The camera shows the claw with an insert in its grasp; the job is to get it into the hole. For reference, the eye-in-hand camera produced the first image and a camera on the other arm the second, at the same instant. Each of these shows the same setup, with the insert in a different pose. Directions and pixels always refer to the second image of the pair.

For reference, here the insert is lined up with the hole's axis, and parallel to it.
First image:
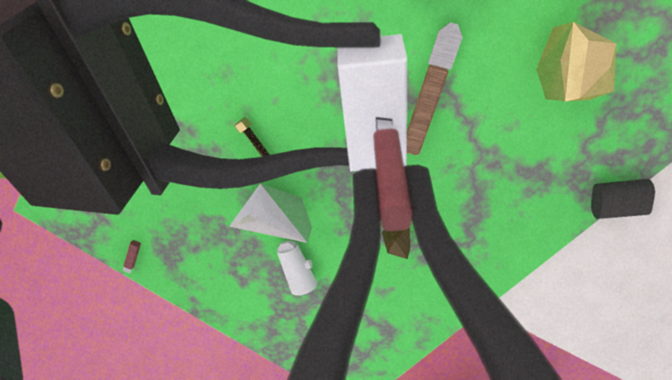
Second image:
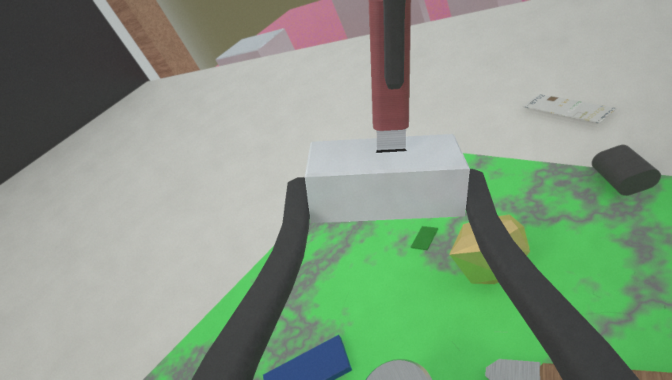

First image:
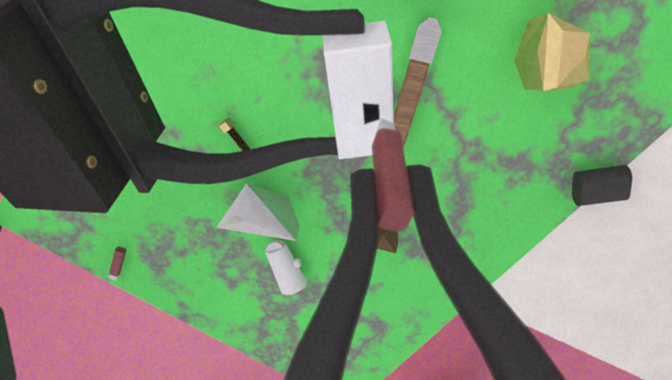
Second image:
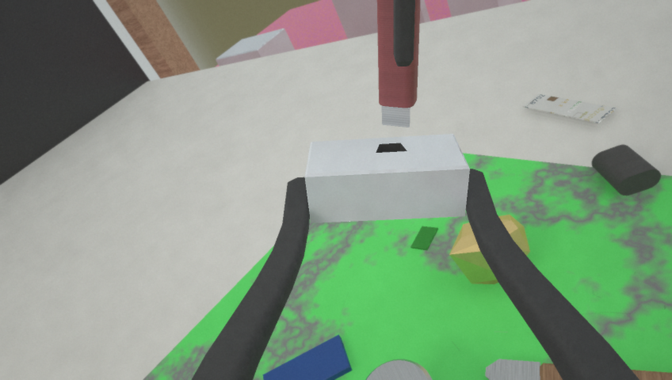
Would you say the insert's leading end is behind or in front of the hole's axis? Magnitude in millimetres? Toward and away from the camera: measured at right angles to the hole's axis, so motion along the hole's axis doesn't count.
Behind, 3.7 mm
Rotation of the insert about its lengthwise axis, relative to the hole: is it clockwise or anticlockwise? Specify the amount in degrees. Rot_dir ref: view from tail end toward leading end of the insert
Clockwise, 19°
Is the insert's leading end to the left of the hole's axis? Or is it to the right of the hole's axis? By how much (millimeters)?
Right, 2.0 mm
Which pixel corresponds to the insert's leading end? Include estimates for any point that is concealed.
(397, 122)
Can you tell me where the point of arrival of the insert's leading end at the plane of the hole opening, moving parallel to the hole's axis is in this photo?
(397, 141)
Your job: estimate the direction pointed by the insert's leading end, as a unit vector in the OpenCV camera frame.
[0.07, 0.81, 0.58]

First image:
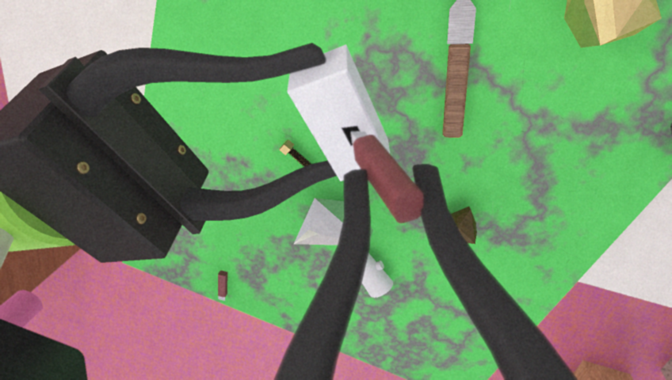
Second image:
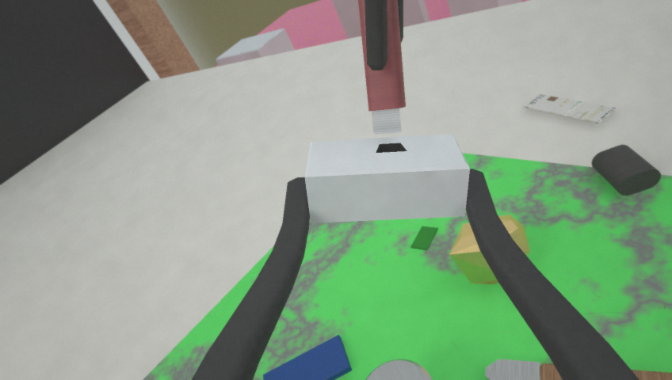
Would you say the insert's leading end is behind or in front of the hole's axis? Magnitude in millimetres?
Behind, 1.8 mm
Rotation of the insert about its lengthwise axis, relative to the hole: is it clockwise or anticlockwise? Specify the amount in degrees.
Clockwise, 17°
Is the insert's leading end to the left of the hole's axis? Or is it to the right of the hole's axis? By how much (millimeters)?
Left, 0.3 mm
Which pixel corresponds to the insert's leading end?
(389, 132)
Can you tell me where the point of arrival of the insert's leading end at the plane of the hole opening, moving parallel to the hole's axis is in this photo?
(389, 144)
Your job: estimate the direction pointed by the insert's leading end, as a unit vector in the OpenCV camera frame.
[0.11, 0.97, 0.21]

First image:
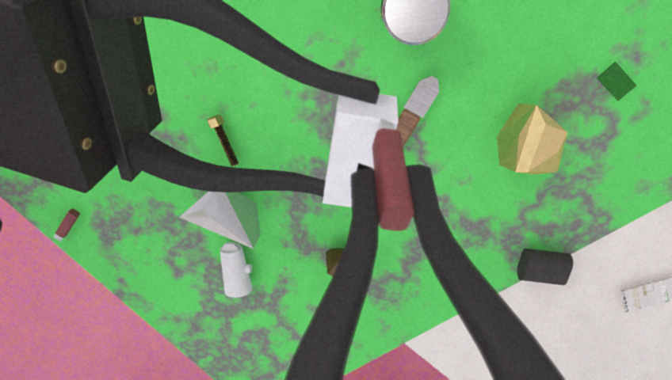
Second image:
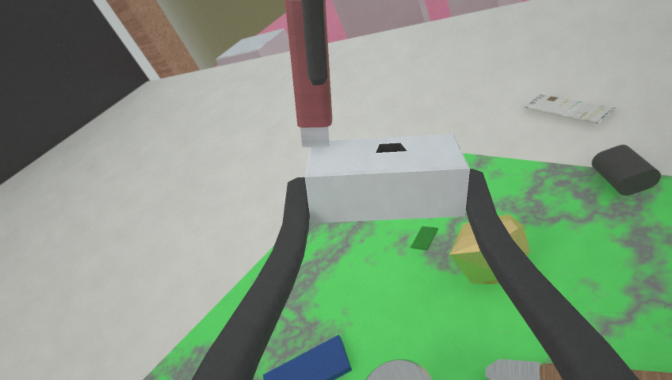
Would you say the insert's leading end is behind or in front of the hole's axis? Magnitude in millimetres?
Behind, 3.7 mm
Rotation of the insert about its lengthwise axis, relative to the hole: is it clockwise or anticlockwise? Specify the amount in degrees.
Clockwise, 3°
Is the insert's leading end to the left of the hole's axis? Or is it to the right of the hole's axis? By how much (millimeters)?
Left, 21.4 mm
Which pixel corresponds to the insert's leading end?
(316, 143)
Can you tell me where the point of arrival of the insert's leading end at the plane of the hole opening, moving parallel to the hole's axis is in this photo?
(317, 146)
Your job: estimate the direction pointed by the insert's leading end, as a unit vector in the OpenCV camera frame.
[0.05, 0.88, 0.48]
